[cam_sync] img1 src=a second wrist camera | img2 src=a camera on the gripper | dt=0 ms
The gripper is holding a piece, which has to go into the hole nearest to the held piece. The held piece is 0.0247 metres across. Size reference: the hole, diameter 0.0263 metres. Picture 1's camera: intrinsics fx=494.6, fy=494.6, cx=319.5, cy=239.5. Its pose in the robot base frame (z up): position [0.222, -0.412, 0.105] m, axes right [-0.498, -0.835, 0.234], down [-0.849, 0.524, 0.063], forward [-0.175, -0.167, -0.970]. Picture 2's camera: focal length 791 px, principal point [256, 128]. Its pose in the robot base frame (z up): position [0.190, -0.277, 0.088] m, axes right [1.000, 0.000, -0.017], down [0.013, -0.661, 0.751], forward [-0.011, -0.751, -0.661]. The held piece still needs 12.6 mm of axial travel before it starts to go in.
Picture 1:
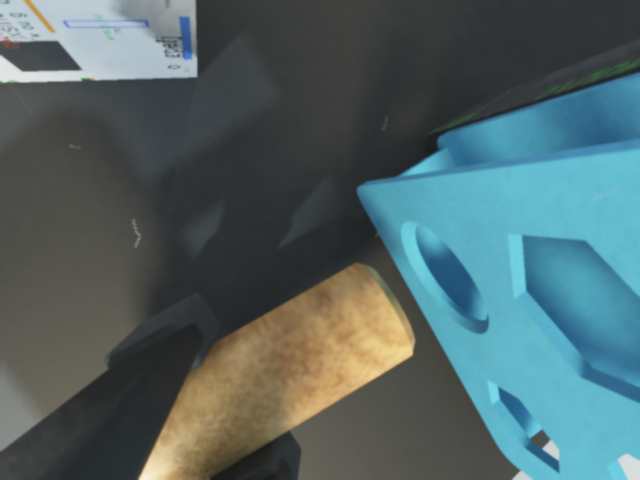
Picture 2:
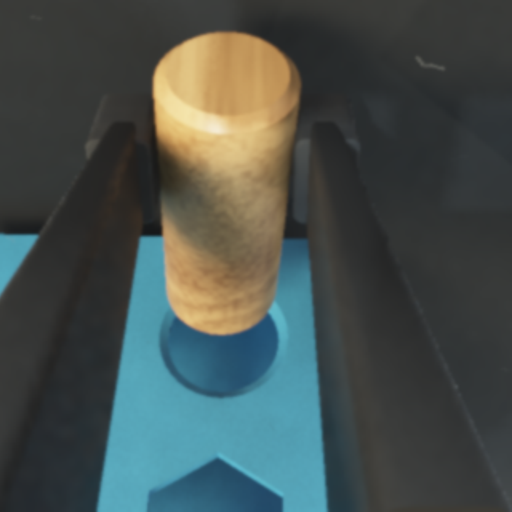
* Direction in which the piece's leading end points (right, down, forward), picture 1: [0.87, -0.48, 0.13]
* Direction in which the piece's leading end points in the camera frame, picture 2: [-0.05, 0.69, 0.72]
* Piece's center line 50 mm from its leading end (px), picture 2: [225, 139]
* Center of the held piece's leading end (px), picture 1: [389, 304]
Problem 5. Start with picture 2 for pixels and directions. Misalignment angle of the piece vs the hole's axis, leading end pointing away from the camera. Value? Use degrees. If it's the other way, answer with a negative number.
-2.3
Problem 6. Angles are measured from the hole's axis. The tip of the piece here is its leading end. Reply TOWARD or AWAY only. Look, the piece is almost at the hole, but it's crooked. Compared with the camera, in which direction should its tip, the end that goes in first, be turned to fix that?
AWAY
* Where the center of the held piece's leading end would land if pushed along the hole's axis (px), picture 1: [432, 275]
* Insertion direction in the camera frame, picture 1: [0.83, -0.52, 0.17]
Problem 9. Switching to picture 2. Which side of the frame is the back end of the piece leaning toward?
Right
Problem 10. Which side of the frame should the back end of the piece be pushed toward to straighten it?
Left
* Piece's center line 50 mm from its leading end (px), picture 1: [197, 417]
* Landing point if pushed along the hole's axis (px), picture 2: [223, 316]
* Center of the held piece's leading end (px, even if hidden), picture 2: [221, 289]
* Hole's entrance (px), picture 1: [441, 277]
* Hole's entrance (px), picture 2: [223, 335]
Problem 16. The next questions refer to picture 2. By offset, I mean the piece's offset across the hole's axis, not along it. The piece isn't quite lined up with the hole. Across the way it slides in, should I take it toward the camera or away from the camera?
toward
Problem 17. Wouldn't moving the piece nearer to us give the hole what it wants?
Yes
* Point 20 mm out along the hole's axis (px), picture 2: [220, 292]
